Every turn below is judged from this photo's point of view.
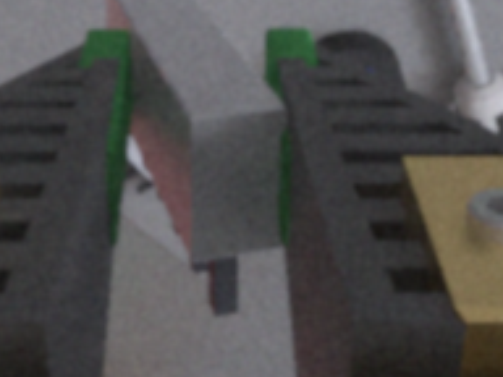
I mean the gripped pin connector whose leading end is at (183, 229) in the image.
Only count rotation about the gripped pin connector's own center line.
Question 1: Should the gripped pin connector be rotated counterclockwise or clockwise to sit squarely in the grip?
clockwise

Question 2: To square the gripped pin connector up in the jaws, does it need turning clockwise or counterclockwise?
clockwise
